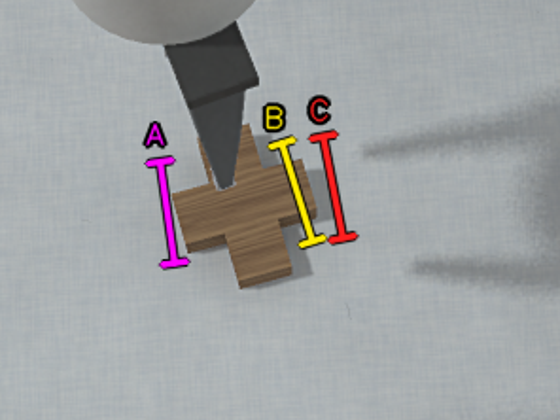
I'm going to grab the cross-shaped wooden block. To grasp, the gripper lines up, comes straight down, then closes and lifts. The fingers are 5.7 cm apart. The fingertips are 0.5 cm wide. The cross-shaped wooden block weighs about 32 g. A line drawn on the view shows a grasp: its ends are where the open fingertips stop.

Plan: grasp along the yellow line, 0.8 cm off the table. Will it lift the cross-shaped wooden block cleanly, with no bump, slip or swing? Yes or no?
Yes
